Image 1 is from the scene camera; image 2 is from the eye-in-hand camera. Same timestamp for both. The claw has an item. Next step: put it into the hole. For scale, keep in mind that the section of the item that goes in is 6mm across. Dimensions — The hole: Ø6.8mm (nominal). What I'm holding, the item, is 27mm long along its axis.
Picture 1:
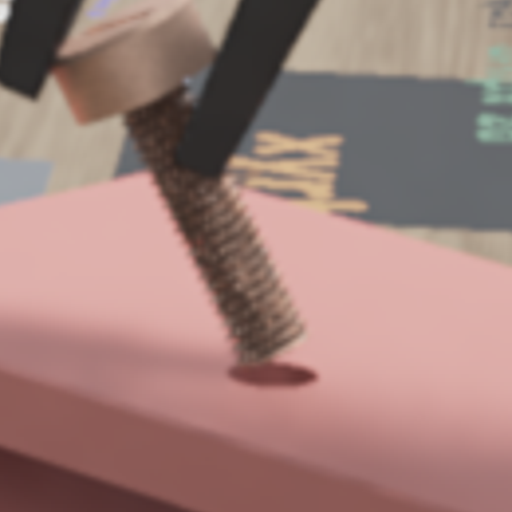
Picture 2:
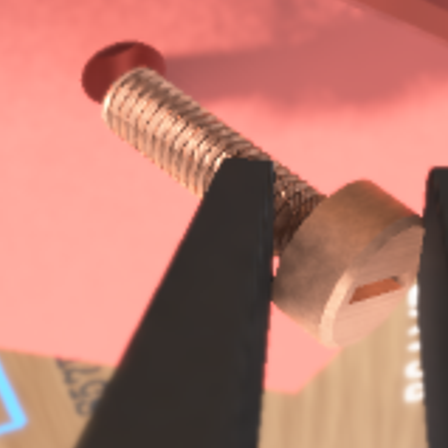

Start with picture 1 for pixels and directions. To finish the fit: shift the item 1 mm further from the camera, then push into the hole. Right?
Not yet. That move goes the wrong way. Tilt the item's rear end 28° to the right and 4° nearer to the camera, pivoting on its tip. Move the item 1 mm nearer to the camera. Then guide it straight in.
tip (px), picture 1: (276, 351)
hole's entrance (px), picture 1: (272, 374)
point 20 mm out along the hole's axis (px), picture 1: (283, 105)
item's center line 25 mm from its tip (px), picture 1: (125, 43)
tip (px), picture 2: (128, 97)
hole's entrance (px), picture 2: (123, 74)
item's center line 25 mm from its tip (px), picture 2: (364, 275)
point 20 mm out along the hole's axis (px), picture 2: (189, 265)
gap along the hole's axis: 1 mm
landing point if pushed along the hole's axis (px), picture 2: (124, 85)
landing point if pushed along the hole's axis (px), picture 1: (275, 370)

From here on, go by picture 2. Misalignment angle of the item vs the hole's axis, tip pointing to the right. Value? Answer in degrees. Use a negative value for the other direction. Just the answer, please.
-28
